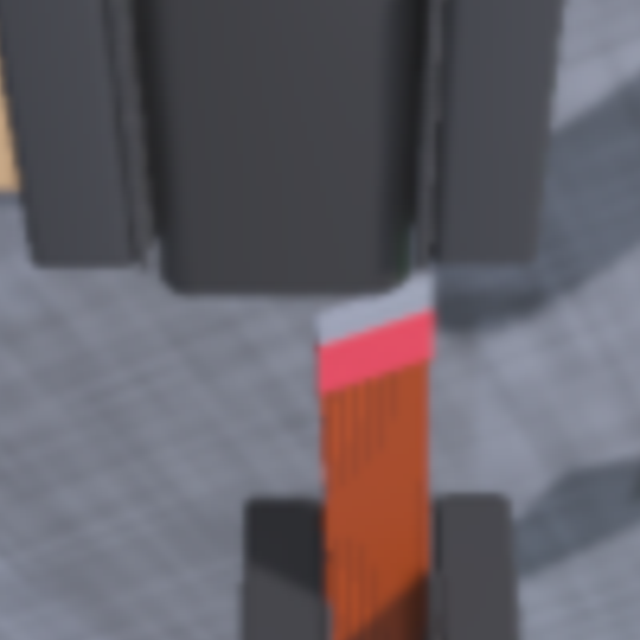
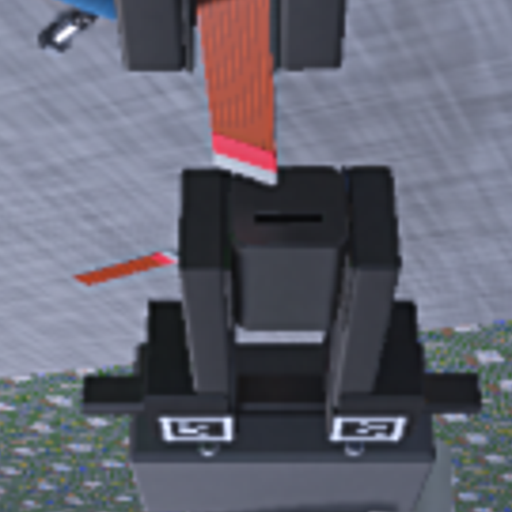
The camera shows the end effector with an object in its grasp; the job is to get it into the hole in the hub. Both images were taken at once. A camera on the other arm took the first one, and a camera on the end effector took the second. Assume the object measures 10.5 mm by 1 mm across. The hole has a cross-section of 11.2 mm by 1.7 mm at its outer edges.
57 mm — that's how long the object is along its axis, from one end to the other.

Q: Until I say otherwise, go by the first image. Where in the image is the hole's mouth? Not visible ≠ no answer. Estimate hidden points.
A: (285, 251)
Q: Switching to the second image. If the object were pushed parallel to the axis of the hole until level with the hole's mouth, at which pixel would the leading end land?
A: (246, 198)
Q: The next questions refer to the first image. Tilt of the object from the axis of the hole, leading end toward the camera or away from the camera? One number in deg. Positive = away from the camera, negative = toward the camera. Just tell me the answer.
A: 1
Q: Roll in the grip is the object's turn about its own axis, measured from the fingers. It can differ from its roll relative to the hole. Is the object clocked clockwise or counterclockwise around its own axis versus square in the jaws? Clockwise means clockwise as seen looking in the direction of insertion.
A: Clockwise
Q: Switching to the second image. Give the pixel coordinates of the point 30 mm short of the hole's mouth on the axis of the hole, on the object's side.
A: (293, 115)
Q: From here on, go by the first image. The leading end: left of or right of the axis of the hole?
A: Right
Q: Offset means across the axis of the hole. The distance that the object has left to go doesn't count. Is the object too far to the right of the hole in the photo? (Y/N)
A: Y
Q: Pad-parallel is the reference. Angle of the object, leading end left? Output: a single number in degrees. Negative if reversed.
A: 1
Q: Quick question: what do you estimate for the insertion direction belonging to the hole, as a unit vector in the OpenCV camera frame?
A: [-0.01, -0.70, -0.71]
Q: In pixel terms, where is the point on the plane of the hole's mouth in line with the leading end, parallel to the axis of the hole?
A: (374, 218)
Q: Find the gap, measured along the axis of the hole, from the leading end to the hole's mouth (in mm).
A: 8.4 mm
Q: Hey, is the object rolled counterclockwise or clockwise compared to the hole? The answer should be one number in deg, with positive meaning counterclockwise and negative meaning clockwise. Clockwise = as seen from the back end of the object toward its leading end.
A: -23
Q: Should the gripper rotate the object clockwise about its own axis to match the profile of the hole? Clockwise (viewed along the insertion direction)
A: No
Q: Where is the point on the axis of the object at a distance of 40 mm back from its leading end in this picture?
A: (377, 576)
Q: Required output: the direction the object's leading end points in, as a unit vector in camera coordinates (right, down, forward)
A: [-0.03, -0.72, -0.69]
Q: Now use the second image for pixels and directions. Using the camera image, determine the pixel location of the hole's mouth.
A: (289, 217)
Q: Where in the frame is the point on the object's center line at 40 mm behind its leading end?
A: (234, 21)
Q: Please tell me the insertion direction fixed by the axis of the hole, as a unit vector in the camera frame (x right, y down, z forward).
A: [0.02, 0.59, 0.81]
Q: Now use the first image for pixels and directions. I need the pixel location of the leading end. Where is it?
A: (373, 290)
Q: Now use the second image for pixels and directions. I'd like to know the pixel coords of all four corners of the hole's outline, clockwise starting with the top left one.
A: (255, 212), (322, 212), (322, 221), (255, 221)
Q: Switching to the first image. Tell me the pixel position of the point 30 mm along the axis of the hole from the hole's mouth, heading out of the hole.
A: (292, 484)
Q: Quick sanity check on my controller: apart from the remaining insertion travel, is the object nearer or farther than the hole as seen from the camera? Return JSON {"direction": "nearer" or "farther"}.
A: {"direction": "farther"}
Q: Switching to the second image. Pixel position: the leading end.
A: (245, 172)
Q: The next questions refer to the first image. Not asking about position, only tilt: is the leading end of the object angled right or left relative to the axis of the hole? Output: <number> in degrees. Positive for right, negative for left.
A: -1
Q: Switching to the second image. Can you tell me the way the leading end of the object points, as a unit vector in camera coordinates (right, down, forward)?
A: [0.04, 0.57, 0.82]
